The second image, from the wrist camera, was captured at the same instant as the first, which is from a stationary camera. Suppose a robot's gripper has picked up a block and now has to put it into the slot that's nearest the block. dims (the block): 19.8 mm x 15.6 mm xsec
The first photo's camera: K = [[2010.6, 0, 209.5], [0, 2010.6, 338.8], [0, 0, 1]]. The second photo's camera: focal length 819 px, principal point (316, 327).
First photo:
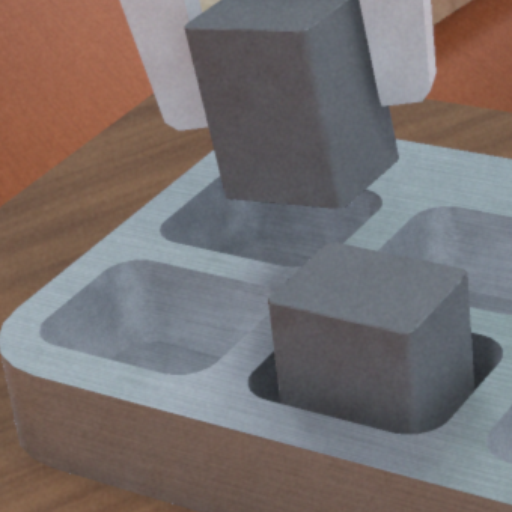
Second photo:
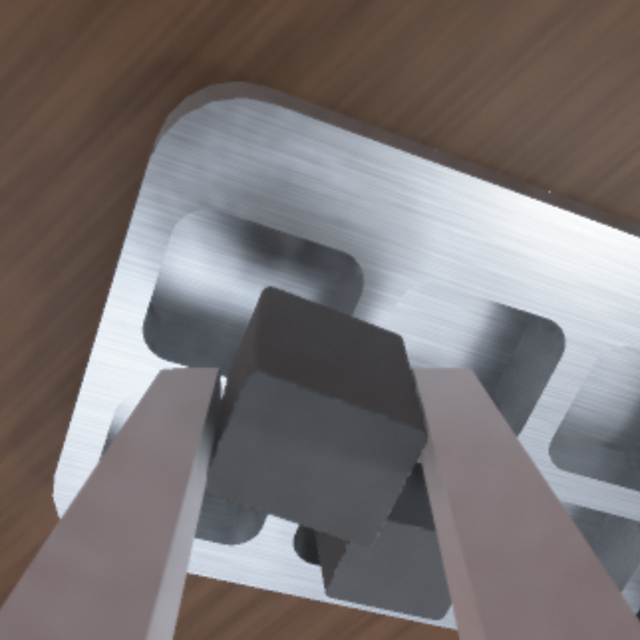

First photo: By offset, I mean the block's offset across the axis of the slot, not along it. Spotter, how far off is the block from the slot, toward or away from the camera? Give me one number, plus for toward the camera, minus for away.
+6.2 mm
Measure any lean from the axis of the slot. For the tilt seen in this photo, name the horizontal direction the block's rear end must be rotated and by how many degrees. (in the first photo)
Right, 6°
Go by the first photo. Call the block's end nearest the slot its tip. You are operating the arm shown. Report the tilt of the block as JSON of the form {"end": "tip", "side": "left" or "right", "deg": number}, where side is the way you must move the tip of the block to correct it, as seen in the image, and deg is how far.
{"end": "tip", "side": "left", "deg": 6}
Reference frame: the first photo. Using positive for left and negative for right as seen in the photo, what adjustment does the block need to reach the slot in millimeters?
+6.2 mm
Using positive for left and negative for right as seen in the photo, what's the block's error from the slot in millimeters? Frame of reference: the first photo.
-6.2 mm
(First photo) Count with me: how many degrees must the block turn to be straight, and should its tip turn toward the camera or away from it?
4 degrees, away from the camera.
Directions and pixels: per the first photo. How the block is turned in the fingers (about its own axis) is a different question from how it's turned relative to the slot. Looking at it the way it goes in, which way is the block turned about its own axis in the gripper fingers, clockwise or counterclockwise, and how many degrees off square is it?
22° clockwise
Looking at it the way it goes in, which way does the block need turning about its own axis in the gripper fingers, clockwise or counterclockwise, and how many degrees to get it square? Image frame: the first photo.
22° counterclockwise
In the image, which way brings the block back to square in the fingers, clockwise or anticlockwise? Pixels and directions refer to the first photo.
anticlockwise
